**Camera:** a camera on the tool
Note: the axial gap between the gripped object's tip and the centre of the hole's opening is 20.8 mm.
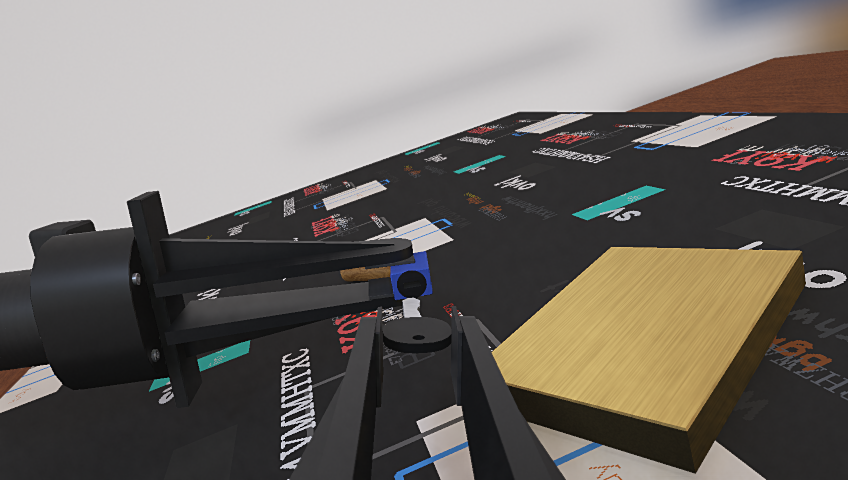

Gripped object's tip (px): (410, 300)
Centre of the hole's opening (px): (411, 284)
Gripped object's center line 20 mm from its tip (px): (414, 319)
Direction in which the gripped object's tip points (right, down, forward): [-0.08, -0.23, 0.97]
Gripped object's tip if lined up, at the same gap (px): (413, 302)
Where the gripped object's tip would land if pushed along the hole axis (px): (409, 282)
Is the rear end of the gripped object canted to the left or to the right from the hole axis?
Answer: Right
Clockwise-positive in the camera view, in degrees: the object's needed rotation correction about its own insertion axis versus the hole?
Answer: -9°
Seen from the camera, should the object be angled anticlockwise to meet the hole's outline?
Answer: Yes
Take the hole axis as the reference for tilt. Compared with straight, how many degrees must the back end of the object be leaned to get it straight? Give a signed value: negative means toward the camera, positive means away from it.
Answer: +2°
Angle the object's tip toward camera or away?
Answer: toward
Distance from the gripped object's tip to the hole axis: 1.2 mm
